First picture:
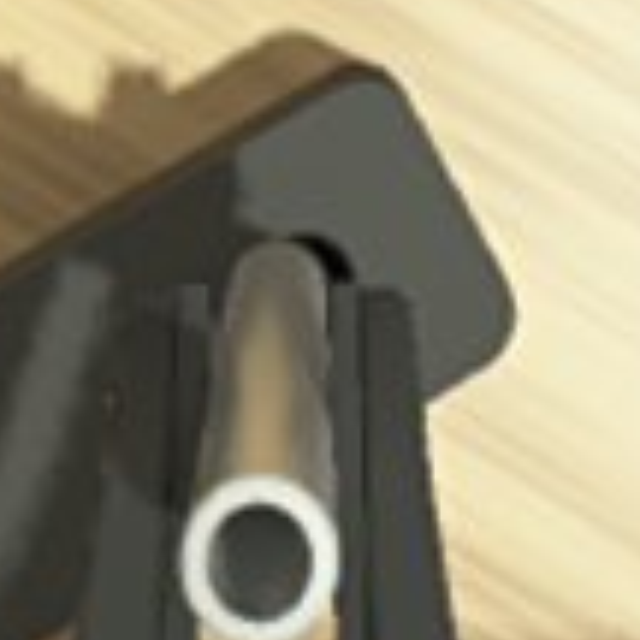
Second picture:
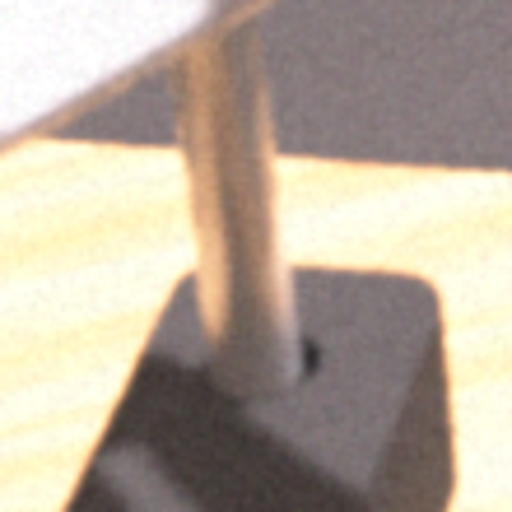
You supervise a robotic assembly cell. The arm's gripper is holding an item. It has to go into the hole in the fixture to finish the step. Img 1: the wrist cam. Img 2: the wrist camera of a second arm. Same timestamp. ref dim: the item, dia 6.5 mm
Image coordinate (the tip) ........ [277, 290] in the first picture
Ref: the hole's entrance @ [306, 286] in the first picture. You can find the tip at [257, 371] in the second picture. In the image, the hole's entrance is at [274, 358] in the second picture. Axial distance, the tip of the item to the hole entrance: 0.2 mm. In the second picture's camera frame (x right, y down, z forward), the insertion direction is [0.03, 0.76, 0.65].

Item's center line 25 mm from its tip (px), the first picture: [271, 383]
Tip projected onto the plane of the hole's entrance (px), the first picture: [277, 290]
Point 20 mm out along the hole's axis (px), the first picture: [308, 355]
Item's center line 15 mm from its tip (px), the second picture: [233, 197]
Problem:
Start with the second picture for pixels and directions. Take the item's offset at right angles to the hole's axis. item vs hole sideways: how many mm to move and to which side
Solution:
1.3 mm, right
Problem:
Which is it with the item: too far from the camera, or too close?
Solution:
Too close to the camera, 1.5 mm.
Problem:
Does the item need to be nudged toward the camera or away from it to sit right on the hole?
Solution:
Away from it
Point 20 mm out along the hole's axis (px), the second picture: [244, 125]
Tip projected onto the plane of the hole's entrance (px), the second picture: [257, 372]
